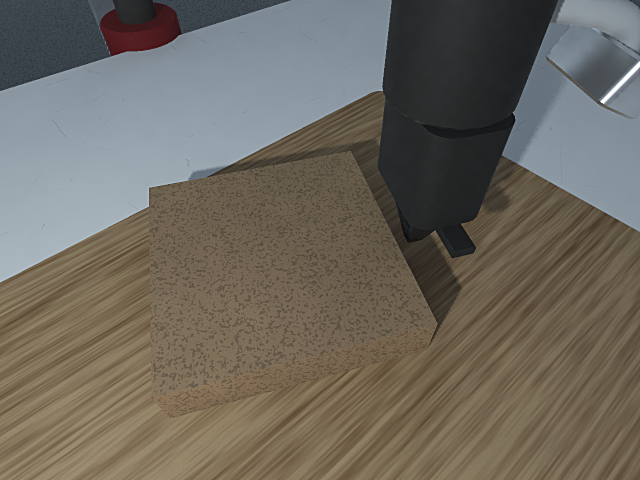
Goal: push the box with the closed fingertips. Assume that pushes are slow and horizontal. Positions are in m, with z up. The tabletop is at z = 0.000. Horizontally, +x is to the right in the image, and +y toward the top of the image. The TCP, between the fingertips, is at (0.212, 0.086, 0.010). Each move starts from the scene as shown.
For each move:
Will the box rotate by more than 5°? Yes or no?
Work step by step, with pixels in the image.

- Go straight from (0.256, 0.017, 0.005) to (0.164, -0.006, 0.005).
Center of mass: (275, 261)
Path: (501, 331) to (348, 369)
Looking along the push, its line passes 0.077 m left of the center of mass.
Pushing on the left turns it clockwise.
Answer: Yes

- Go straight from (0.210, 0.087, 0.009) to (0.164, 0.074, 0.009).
Center of mass: (275, 261)
Path: (408, 238) to (343, 252)
Looking along the push, its line passes 0.001 m right of the center of mass.
That leaves almost no lever to turn it.
Answer: No

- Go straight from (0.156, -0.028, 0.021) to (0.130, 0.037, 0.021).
Center of mass: (275, 261)
Path: (336, 398) to (289, 289)
The line of the push goes through the center of mass.
That leaves almost no lever to turn it.
Answer: No
